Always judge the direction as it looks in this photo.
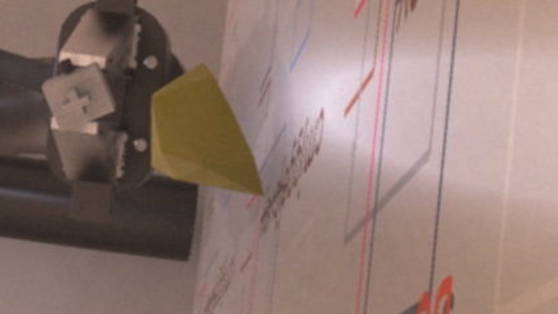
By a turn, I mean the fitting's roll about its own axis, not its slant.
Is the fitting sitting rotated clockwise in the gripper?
no

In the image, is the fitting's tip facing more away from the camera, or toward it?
toward
